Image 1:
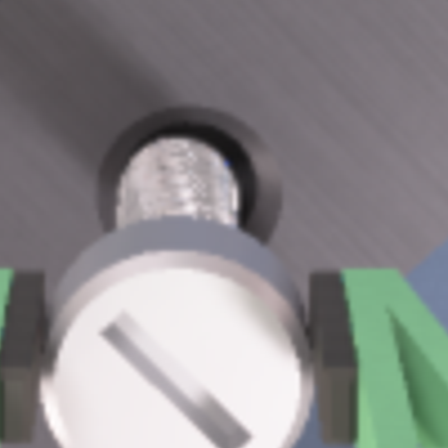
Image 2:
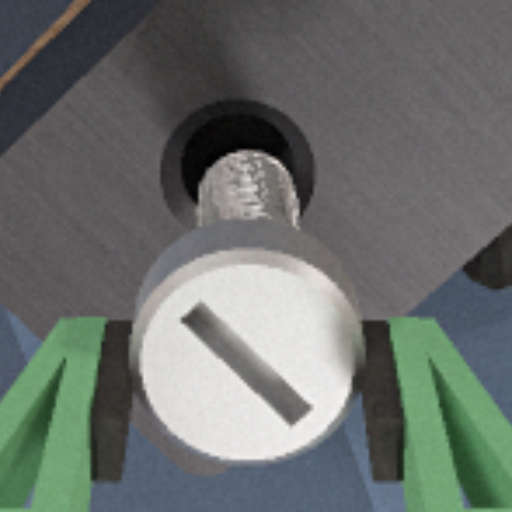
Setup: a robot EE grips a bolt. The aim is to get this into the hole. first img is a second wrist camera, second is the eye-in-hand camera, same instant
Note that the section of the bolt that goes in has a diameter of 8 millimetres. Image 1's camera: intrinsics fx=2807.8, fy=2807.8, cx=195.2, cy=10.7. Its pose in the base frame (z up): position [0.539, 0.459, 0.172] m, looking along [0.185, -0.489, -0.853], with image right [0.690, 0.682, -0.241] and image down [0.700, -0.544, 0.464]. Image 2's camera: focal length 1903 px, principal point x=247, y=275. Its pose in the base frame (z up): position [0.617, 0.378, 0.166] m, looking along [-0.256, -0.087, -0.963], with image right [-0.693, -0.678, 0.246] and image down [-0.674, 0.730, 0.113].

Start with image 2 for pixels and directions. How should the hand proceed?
Move the bolt 0.8 mm left and 1.0 mm to the near side. Then slide it straight in.
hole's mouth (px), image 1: x=189, y=195
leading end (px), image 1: x=177, y=192
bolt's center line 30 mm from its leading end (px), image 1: x=177, y=357
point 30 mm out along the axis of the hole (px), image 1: x=190, y=358
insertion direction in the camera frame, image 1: [-0.01, -0.25, 0.97]
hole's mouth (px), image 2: x=237, y=174
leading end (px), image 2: x=247, y=195
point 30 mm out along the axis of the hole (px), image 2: x=235, y=311
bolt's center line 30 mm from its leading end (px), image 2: x=247, y=339
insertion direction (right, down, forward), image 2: [0.00, -0.35, 0.93]
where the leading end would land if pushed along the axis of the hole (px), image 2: x=247, y=186
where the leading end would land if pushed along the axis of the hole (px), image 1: x=177, y=180
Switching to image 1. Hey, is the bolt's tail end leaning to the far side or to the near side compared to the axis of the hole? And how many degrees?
0°
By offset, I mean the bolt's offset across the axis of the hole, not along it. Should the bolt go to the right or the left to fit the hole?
It should go to the right.
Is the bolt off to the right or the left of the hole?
It's off to the left.
